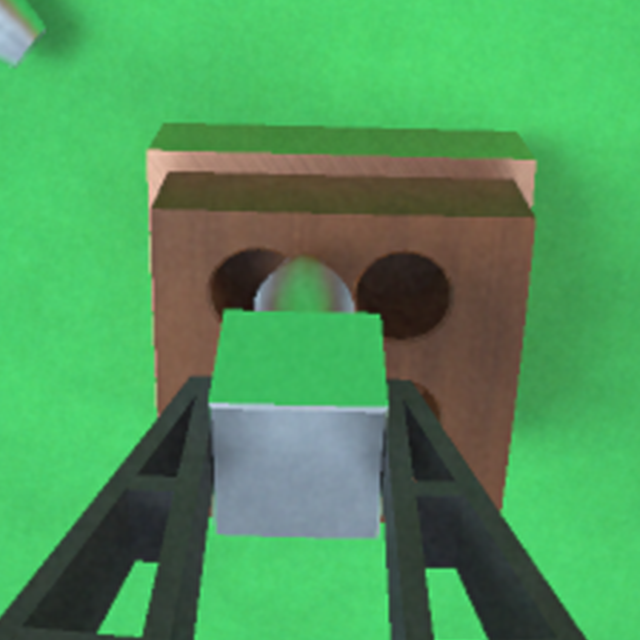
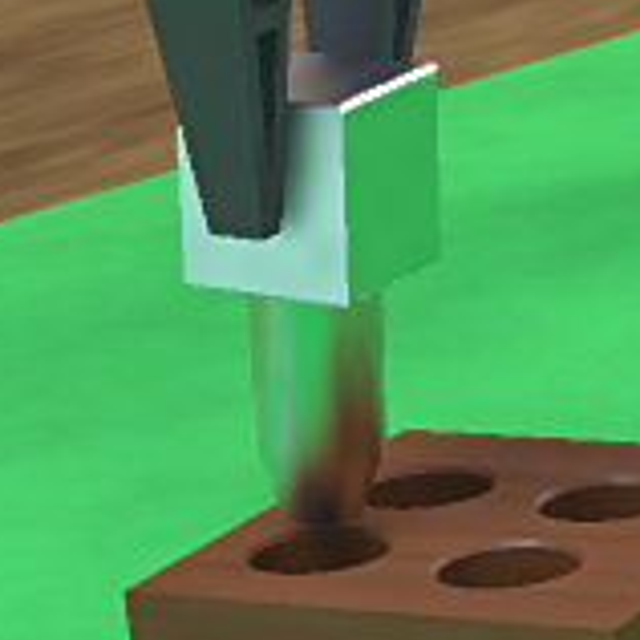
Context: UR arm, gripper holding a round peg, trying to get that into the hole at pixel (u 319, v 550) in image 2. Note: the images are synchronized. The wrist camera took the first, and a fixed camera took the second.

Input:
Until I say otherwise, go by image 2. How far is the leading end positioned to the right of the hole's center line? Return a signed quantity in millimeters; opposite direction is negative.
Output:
1.0

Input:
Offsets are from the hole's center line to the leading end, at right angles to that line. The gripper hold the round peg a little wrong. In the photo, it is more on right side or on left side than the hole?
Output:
Right side

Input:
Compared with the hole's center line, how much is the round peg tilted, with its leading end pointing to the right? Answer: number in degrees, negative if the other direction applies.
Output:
-4.0

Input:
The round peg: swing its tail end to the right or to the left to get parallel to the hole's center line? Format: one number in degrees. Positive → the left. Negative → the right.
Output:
4.0

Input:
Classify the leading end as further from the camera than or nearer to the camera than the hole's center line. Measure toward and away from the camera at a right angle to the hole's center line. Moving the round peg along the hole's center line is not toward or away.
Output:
Further

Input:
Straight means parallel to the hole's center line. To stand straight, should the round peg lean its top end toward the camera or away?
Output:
away

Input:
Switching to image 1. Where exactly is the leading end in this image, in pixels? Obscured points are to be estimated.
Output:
(305, 280)

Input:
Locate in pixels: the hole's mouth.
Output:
(258, 295)

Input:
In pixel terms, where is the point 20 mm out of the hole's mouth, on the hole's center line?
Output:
(251, 343)

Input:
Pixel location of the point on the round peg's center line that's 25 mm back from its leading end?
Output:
(302, 351)

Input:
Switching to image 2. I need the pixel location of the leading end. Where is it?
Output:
(323, 511)

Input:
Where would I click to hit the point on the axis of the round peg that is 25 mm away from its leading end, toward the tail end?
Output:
(316, 326)

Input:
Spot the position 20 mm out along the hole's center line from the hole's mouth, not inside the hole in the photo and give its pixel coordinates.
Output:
(302, 399)

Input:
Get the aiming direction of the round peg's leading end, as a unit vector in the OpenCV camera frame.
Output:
[0.02, 0.94, 0.33]

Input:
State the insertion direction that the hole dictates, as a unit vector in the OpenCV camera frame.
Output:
[0.09, 0.95, 0.30]

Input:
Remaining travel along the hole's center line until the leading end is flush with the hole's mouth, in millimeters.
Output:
2.2 mm

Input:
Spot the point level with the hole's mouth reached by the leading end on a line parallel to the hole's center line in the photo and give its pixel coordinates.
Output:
(324, 527)

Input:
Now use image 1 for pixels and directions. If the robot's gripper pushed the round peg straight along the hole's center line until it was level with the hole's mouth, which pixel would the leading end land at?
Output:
(305, 275)

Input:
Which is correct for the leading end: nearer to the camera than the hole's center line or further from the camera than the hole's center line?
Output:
Nearer

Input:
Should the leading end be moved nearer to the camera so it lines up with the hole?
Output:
No

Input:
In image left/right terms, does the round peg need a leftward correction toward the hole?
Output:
Yes

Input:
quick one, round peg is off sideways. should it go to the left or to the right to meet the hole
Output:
to the left
